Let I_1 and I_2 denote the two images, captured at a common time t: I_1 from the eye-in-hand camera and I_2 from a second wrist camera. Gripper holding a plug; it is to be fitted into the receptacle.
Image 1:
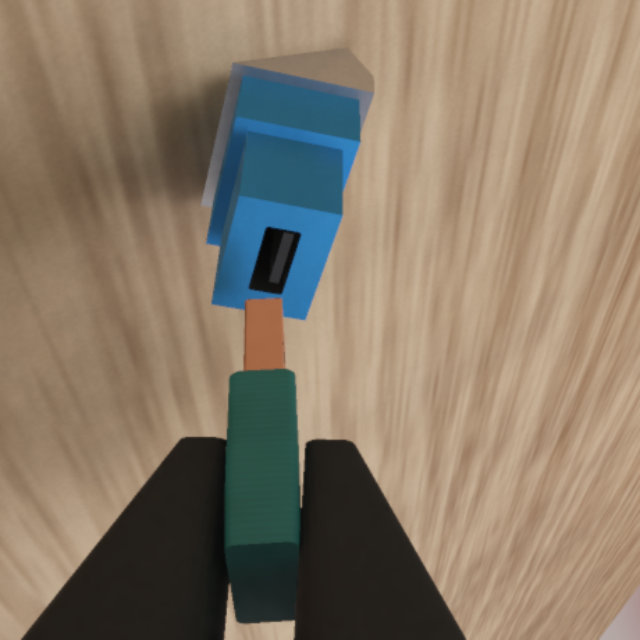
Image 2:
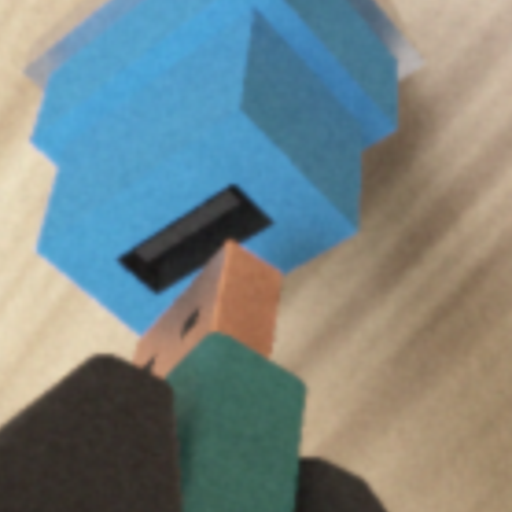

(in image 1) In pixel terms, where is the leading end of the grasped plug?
(265, 328)
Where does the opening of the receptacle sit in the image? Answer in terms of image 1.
(274, 261)
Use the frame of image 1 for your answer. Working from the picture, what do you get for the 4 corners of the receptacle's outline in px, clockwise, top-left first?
(266, 226), (302, 232), (281, 295), (247, 289)
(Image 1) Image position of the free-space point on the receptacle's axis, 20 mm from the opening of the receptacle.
(263, 391)
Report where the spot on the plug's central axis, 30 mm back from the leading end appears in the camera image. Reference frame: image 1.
(265, 574)
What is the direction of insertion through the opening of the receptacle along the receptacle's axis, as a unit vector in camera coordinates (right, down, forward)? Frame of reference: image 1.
[0.00, -0.59, 0.80]
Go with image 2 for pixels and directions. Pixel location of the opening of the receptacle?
(193, 241)
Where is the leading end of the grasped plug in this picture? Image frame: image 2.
(208, 308)
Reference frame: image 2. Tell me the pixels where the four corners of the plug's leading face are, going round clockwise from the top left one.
(230, 236), (285, 272), (188, 372), (135, 341)
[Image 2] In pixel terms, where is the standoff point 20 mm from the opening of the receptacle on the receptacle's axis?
(161, 446)
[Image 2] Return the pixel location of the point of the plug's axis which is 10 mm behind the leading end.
(187, 409)
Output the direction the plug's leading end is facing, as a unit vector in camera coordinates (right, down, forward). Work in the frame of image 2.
[0.10, -0.72, 0.68]
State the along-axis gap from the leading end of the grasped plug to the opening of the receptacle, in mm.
8.9 mm
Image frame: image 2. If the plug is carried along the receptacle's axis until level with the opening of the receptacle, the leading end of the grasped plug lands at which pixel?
(219, 224)
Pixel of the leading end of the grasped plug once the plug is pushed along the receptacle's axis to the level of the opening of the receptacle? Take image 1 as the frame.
(270, 275)
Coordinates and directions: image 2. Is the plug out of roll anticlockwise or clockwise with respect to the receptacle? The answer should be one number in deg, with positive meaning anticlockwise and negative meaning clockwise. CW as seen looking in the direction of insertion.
14
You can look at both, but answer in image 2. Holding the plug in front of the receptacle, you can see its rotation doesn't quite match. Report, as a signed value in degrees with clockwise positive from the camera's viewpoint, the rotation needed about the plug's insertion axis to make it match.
+14 degrees
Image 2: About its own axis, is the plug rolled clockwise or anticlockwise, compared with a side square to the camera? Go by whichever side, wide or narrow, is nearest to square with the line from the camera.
clockwise
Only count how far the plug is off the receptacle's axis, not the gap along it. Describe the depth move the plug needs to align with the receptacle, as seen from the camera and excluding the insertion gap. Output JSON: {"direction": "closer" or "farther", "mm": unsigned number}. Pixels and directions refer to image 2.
{"direction": "farther", "mm": 2.0}
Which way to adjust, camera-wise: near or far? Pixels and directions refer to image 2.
Far.
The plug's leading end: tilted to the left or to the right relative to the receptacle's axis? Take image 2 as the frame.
right
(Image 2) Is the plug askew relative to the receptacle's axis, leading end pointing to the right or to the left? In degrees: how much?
right, 3°
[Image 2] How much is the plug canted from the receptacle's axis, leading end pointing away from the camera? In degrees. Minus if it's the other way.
3
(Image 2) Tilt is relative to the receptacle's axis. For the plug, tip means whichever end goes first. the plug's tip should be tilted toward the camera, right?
yes
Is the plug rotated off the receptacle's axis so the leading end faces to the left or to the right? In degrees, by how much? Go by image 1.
left, 4°
